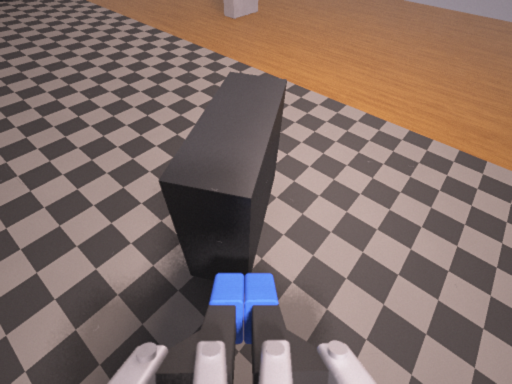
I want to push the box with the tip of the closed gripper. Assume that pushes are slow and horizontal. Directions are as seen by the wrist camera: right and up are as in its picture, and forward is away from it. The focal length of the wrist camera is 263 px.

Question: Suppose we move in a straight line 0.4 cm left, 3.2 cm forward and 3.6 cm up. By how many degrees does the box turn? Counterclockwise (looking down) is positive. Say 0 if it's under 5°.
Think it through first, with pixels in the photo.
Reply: The push goes from [244, 292] to [239, 197].
In the photo, it goes mostly up.
The center of mass is at [238, 178]. Projected to the push's height, it's at [238, 157].
The push's line passes through the center of mass.
Pushing up, through the center of mass, slides it with almost no turn.
Answer: 0

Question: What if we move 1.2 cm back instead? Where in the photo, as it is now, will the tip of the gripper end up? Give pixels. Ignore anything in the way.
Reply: [242, 305]

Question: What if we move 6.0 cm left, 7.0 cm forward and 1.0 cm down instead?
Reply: [157, 266]

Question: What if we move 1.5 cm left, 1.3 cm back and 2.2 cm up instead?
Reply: [197, 243]

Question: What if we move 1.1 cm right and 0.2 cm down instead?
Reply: [271, 297]
